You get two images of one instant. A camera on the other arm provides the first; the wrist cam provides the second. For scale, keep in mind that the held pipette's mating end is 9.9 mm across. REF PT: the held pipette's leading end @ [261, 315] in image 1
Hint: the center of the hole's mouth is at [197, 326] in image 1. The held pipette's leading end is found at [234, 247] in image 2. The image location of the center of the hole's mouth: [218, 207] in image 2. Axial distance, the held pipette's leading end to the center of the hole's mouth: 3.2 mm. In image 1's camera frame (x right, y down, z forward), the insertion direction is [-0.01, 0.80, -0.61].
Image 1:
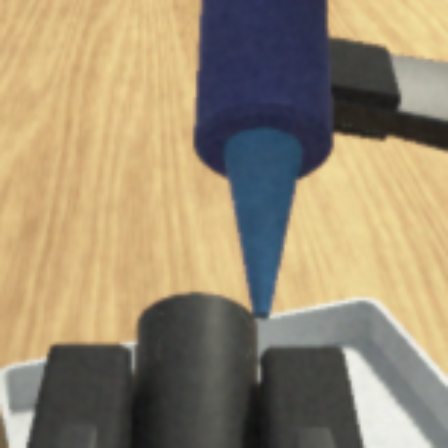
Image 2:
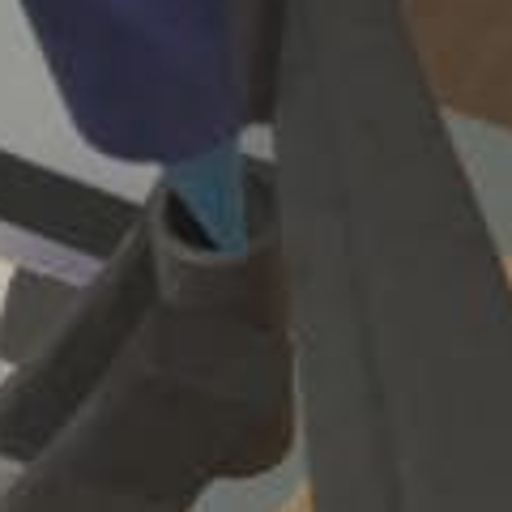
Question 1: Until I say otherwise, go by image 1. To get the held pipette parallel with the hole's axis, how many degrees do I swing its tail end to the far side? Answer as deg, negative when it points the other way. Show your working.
Tip at [261, 315]
30 mm back along its center line: [263, 103]
If it were straight, that would be at [254, 127]
The difference has a component of 26.2 px to the near side
At about 5.55 px/mm, that's 26.2 / 5.55 = 4.7 mm
Its tail end leans asin(4.7 / 30) = 9° that way, so its tip points to the far side
Answer: +9

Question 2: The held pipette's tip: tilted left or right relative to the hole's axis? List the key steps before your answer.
Tip at [261, 315]
30 mm back along its center line: [263, 103]
If it were straight, that would be at [254, 127]
The difference has a component of 8.2 px right
At about 7.7 px/mm, that's 8.2 / 7.7 = 1.1 mm
Its tail end leans asin(1.1 / 30) = 2° that way, so its tip points left
Answer: Left

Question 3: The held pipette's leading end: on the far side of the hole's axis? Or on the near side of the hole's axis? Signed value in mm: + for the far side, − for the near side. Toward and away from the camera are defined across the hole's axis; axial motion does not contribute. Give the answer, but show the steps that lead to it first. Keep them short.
Image 1: tip at [261, 315], hole at [197, 326]
Image 2: tip at [234, 247], hole at [218, 207]
Let g be the gap along the axis, d the offset away from image 1's camera, and s the offset to the right in image 1
s ≈ 7.2 mm
In image 1 it looks 1.2 mm out along the axis: 0.82 g - 0.57 d + 0.02 s = 1.2
In image 2 it looks 1.1 mm across the axis (right is positive): 0.98 d - 0.22 s = 1.1
Solving: g = 3.2 mm, d = 2.7 mm
Answer: +2.7

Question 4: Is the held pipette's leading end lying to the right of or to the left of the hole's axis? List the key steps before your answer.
Tip at [261, 315], hole at [197, 326]
Gap along the axis ≈ 3.2 mm
Pushed straight in, it lands at [262, 339]
Its miss has a component of 65.0 px right
Scale that way ≈ 9.04 px/mm
Offset = 65.0 / 9.04 = 7.2 mm
Answer: Right
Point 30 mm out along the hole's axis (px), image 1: [199, 130]
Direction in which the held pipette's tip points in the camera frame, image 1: [-0.04, 0.88, -0.47]
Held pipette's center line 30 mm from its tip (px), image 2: [152, 26]
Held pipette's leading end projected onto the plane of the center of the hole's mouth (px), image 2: [236, 268]
